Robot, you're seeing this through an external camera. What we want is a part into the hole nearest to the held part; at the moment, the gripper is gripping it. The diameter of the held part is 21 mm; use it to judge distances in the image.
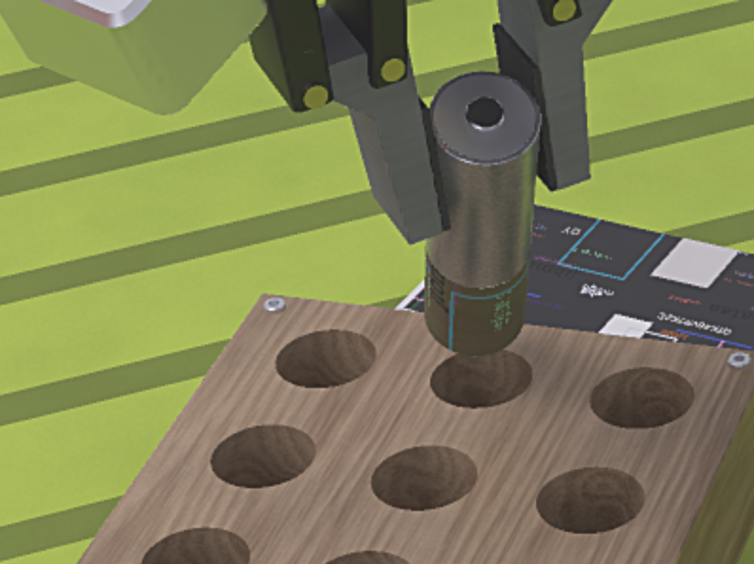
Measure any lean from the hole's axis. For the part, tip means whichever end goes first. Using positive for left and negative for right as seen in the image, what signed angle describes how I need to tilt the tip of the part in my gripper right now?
-5.1°
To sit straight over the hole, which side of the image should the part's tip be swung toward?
Right
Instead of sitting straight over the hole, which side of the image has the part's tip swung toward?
Left
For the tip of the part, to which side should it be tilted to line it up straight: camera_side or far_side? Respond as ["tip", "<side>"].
["tip", "camera_side"]
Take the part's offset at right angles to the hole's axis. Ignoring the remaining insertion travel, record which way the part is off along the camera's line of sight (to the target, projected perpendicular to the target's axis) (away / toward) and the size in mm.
Away, 2 mm
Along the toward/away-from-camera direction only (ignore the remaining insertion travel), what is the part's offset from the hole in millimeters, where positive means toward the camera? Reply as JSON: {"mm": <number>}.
{"mm": -2}
